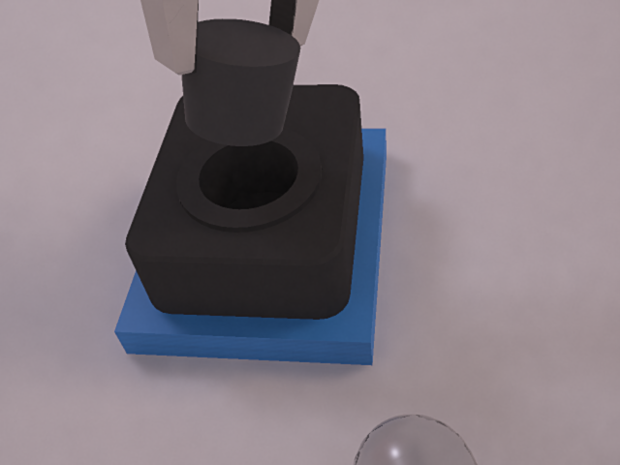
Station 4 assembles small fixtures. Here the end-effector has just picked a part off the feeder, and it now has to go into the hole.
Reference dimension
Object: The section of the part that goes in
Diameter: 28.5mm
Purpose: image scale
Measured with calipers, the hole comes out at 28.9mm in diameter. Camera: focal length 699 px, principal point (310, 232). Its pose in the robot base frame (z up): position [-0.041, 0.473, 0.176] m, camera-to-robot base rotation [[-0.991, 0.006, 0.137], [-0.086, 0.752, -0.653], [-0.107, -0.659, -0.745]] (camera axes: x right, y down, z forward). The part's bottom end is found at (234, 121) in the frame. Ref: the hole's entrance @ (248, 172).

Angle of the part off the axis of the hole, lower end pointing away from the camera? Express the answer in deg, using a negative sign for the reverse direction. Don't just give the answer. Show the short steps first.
If it were straight, the part would be seen about 52° from end-on
It's seen about 62° from end-on
Its top leans 62 - 52 = 10° away from the camera, so its lower end points toward the camera
Answer: -10

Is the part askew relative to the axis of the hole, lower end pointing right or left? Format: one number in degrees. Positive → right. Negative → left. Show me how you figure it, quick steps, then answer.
Lower end at (234, 121)
20 mm back along its center line: (240, 50)
If it were straight, that would be at (219, 58)
The difference has a component of 22.0 px right
At about 4.02 px/mm, that's 22.0 / 4.02 = 5.5 mm
Its top leans asin(5.5 / 20) = 16° that way, so its lower end points left
Answer: -16

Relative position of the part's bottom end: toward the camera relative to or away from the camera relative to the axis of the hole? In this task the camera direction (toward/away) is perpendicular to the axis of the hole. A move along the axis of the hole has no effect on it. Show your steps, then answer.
Lower end at (234, 121), hole at (248, 172)
Gap along the axis ≈ 18.4 mm
Pushed straight in, it lands at (246, 171)
Its miss has a component of 2.0 px away from the camera
Scale that way ≈ 2.35 px/mm
Offset = 2.0 / 2.35 = 0.9 mm
Answer: away

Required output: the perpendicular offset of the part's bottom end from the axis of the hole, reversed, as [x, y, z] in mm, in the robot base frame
[-0.6, 0.7, 0.0]

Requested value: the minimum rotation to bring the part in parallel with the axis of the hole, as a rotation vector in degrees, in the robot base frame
[-13, 13, 0]

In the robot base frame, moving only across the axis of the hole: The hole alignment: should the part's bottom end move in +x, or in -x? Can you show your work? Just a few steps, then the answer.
Move right ≈ 0.4 mm, along [-0.95, -0.30, 0.00]
Move away from the camera ≈ -0.8 mm, along [0.30, -0.95, 0.00]
x: 0.4 × -0.95 + -0.8 × 0.3 = -0.6 mm
Answer: -x

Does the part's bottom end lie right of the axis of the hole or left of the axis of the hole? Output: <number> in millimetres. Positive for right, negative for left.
-0.4

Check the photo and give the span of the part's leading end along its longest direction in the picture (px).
98

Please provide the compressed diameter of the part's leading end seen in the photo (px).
46

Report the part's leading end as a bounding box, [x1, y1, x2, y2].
[185, 99, 282, 146]

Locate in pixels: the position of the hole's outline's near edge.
(256, 207)
